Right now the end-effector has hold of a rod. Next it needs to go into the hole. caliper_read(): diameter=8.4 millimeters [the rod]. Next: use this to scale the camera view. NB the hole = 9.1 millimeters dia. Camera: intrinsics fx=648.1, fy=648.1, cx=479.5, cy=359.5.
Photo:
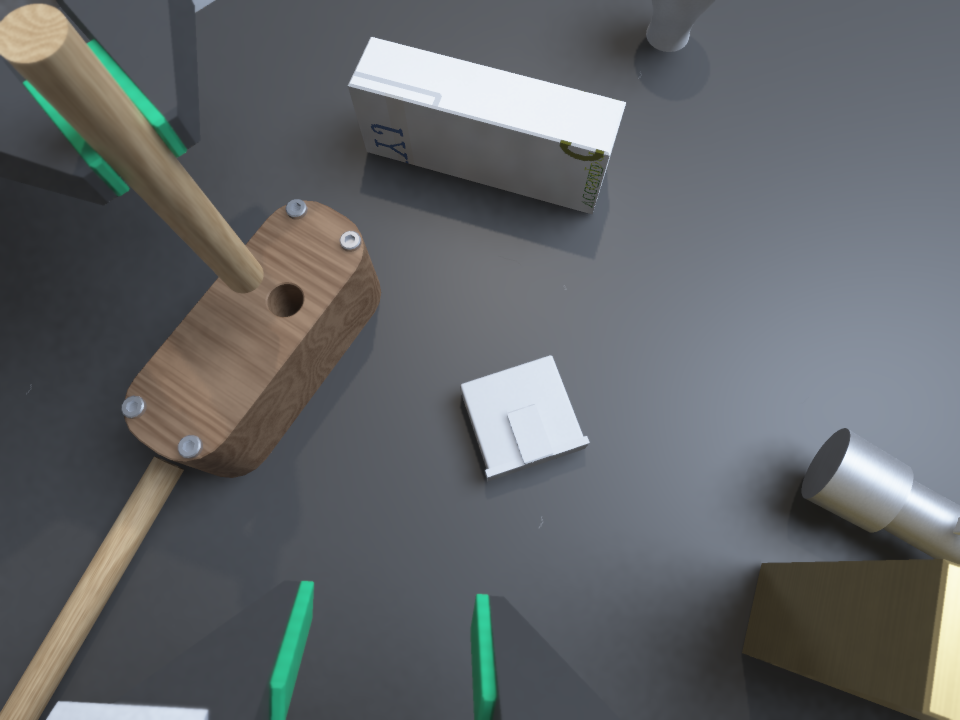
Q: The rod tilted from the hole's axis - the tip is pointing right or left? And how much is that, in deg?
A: left, 0.7°
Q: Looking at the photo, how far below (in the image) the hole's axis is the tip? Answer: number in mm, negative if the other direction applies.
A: +2.2
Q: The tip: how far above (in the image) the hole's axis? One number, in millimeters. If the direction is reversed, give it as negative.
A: -2.2
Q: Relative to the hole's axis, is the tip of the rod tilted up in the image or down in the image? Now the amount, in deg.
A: up, 2.0°
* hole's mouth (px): [285, 299]
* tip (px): [244, 275]
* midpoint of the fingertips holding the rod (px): [142, 159]
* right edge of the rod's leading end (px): [263, 275]
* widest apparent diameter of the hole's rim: 37 px
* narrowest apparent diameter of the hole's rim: 32 px
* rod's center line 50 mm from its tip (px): [127, 142]
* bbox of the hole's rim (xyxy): [266, 283, 303, 316]
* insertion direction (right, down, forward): [0.01, 0.31, 0.95]
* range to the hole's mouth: 17.1 cm
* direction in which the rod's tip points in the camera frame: [0.00, 0.27, 0.96]
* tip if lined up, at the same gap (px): [260, 267]
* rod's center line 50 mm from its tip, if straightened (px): [125, 132]
